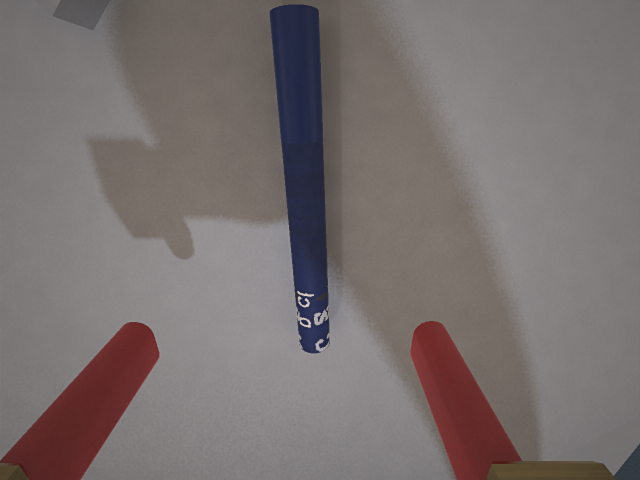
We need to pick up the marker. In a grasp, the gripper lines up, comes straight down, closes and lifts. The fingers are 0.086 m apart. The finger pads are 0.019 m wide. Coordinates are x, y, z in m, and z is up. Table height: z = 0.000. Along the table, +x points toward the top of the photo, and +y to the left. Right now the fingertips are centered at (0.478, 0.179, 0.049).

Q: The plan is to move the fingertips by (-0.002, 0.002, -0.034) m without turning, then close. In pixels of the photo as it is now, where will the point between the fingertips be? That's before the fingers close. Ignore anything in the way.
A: (289, 289)

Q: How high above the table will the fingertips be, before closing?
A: 0.015 m

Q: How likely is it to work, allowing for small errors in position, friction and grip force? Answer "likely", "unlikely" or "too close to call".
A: unlikely
